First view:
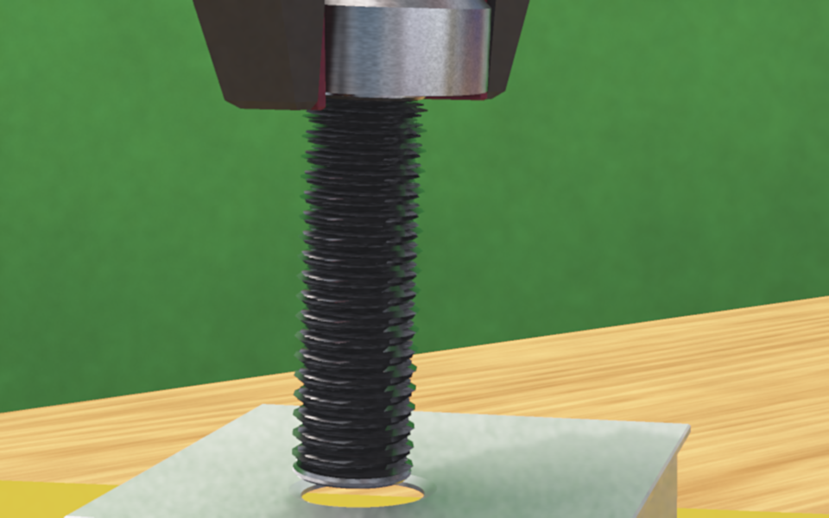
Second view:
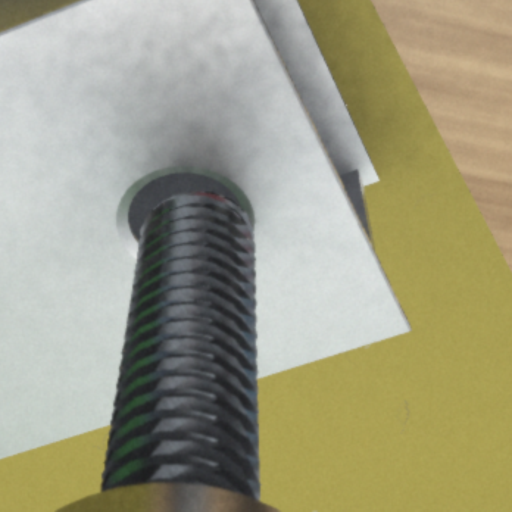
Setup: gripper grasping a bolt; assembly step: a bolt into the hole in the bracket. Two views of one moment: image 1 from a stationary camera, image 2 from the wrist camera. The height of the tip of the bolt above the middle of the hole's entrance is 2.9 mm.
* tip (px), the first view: [351, 473]
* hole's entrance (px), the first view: [362, 488]
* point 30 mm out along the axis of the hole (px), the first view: [360, 306]
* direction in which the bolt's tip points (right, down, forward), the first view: [-0.04, 0.99, 0.16]
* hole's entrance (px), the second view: [185, 222]
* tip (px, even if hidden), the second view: [198, 235]
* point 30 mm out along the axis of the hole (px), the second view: [173, 364]
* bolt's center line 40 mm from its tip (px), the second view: [184, 433]
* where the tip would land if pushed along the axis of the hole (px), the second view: [198, 223]
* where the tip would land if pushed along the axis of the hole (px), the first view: [352, 491]
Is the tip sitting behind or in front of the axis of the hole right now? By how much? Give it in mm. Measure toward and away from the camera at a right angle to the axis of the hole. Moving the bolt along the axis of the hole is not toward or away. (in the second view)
0 mm
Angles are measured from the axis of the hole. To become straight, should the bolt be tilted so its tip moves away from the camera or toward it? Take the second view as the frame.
It should be tilted so its tip moves toward the camera.
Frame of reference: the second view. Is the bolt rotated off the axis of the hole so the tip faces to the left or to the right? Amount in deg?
right, 0.3°
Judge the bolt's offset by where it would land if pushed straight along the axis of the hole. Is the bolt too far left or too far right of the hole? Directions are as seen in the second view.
right
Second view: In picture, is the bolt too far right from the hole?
Yes
